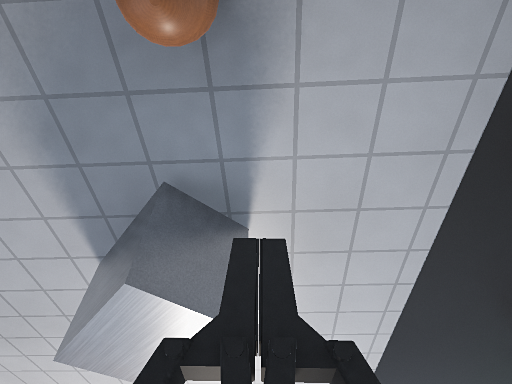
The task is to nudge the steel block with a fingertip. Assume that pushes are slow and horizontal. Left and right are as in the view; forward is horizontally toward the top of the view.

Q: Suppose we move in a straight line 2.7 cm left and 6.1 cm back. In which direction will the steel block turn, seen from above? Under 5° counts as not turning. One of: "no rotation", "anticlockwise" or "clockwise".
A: clockwise
